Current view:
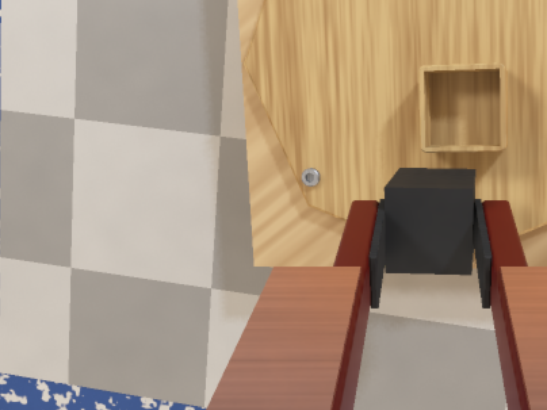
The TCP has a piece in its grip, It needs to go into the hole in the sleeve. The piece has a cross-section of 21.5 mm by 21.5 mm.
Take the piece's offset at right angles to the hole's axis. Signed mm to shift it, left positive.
-6.4 mm
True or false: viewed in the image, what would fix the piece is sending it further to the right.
True
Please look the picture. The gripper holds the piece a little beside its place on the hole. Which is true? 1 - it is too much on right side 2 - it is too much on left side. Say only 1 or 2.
2
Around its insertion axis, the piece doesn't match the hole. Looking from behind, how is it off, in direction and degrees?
Clockwise by 2.2°
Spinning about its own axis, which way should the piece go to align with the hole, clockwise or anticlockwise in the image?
It should go anticlockwise.
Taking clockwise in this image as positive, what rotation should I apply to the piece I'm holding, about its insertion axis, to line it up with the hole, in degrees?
-2.2°
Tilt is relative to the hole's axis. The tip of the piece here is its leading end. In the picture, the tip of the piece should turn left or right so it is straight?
right
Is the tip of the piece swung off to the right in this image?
No.
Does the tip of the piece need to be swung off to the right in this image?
Yes.
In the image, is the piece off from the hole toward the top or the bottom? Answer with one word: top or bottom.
bottom
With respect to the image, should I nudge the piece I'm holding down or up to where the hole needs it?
up
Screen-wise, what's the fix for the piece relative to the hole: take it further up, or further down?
Take it further up on the screen.
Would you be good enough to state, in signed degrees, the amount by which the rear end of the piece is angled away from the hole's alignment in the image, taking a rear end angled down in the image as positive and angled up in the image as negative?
+4.1°
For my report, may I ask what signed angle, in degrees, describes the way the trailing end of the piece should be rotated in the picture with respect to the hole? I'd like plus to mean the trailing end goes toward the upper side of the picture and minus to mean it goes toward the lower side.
+4.1°
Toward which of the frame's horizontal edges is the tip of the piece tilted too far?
Toward the top edge
